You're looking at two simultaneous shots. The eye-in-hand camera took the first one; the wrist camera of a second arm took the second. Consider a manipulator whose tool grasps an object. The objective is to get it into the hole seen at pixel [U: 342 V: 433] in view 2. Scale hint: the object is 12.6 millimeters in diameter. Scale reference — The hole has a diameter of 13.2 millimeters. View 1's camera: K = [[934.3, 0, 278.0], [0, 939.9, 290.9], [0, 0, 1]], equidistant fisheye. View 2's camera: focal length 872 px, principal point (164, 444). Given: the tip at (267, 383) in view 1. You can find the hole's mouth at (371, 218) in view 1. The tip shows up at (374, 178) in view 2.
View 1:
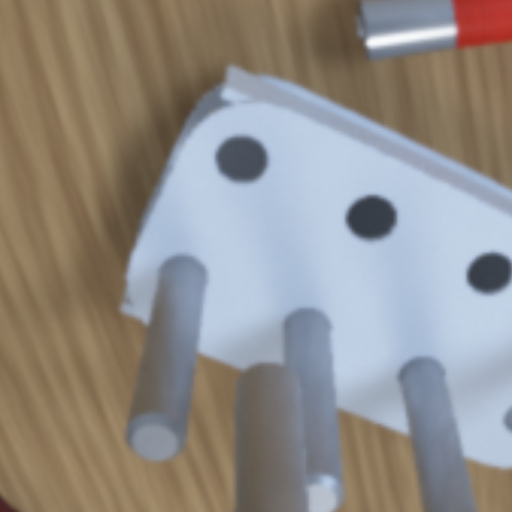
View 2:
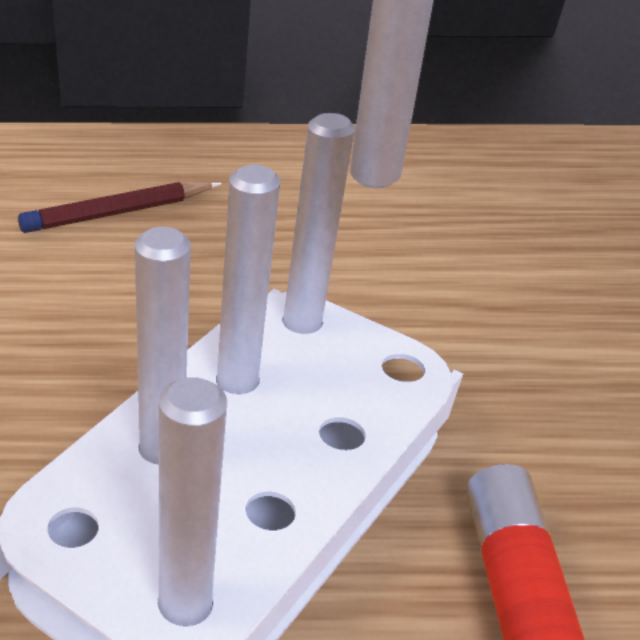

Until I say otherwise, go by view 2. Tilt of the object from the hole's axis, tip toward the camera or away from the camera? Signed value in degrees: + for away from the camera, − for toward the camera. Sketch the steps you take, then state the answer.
Tip at (374, 178)
30 mm back along its center line: (393, 58)
If it were straight, that would be at (398, 57)
The difference has a component of 1.5 px toward the camera
At about 1.8 px/mm, that's 1.5 / 1.8 = 0.8 mm
Its rear end leans asin(0.8 / 30) = 2° that way, so its tip points away from the camera
Answer: +2
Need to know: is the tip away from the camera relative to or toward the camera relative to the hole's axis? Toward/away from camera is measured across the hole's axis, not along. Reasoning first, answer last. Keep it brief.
View 2: tip at (374, 178), hole at (342, 433)
View 1: tip at (267, 383), hole at (371, 218)
Let g be the gap along the axis, d the offset away from view 2's camera, and s the offset to the right in view 2
s ≈ -5.1 mm
In view 2 it looks 64.2 mm out along the axis: 0.72 g + 0.7 d + 0.01 s = 64.2
In view 1 it looks -25.9 mm across the axis (right is positive): -0.96 d + 0.27 s = -25.9
Solving: g = 64.4 mm, d = 25.5 mm
Answer: Away
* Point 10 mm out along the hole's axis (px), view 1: (375, 236)
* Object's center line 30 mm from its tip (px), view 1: (271, 491)
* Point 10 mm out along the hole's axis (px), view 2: (347, 407)
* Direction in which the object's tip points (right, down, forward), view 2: [0.03, 0.68, 0.73]
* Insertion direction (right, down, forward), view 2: [0.00, 0.69, 0.72]
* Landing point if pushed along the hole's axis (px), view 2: (336, 372)
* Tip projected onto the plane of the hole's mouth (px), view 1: (270, 232)
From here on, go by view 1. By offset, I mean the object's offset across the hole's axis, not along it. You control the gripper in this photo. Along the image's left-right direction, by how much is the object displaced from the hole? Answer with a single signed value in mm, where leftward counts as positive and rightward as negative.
+26.0 mm
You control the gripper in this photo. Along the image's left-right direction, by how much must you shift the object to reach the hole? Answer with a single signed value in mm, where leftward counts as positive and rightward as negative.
-26.0 mm
